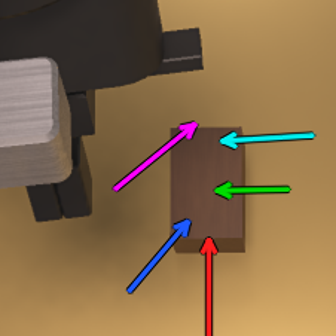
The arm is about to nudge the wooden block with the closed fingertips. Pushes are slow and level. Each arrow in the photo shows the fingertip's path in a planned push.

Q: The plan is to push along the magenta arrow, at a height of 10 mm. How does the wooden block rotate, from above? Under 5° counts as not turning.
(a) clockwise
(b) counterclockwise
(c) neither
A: a
